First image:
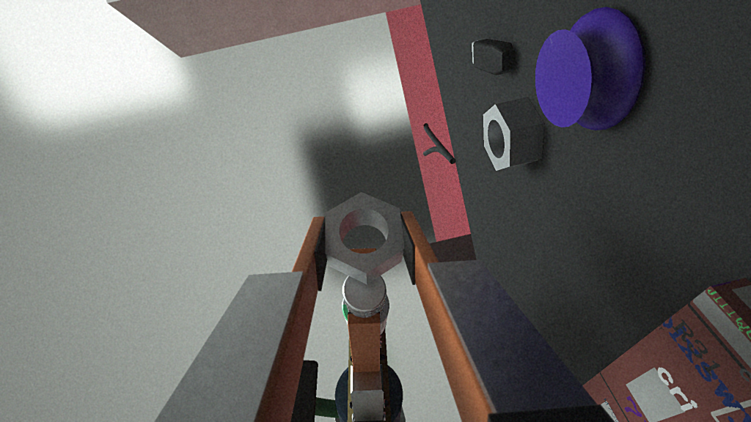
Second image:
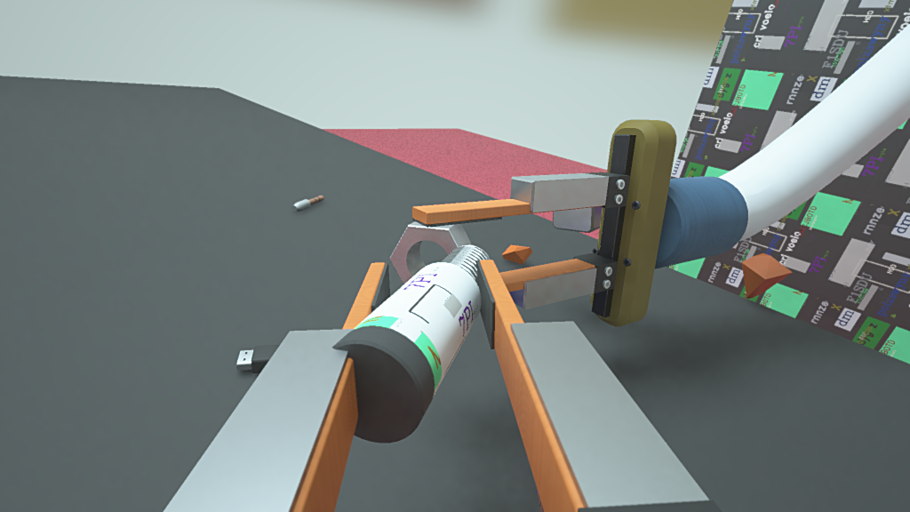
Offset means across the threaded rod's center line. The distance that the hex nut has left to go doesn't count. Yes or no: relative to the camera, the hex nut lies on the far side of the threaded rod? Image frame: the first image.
Yes
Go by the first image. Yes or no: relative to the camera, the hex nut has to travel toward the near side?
Yes
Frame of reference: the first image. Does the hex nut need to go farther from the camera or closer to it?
Closer to the camera, by 19.6 mm.
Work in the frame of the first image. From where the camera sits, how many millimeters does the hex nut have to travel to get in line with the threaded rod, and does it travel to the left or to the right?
1.4 mm, to the left
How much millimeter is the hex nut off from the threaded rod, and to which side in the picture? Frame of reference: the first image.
1.4 mm to the right
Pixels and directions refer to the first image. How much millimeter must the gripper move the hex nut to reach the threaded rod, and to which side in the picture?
1.4 mm to the left
